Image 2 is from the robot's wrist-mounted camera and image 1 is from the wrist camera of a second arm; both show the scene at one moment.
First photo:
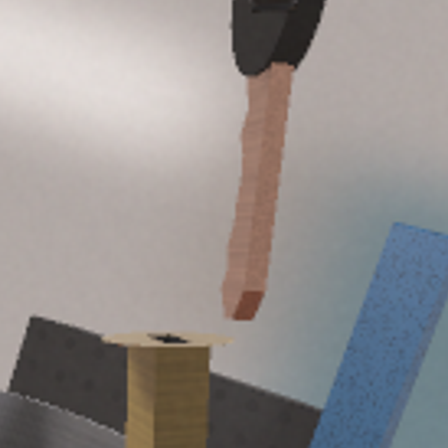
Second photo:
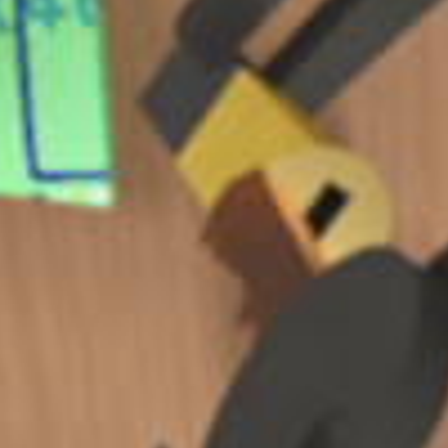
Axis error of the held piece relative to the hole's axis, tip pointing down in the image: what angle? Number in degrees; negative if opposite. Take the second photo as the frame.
1
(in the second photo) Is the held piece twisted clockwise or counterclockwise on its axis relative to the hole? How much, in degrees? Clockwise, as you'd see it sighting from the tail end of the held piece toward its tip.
clockwise, 1°
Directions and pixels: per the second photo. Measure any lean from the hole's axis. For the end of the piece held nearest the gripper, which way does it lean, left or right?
left
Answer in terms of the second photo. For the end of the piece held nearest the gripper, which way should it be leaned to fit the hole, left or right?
right
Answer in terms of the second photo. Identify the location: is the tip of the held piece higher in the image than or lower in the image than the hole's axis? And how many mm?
higher, 3.1 mm
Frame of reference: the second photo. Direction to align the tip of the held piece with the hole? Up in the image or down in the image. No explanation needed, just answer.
down
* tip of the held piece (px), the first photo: [238, 319]
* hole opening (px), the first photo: [168, 339]
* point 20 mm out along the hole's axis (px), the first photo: [174, 132]
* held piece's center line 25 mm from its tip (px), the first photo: [269, 63]
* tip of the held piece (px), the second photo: [232, 199]
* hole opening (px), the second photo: [310, 228]
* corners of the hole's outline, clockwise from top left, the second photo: [327, 178], [354, 195], [293, 277], [267, 260]
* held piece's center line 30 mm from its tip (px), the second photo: [313, 380]
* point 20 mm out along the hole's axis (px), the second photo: [399, 340]
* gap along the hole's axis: 1.7 mm
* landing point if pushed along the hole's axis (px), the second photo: [227, 191]
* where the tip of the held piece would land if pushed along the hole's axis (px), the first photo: [237, 336]
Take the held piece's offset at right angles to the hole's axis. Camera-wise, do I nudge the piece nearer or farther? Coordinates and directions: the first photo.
nearer
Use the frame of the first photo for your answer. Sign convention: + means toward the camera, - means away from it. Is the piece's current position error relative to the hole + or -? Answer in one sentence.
The error is -.
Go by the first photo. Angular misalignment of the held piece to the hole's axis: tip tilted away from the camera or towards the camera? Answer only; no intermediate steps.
towards
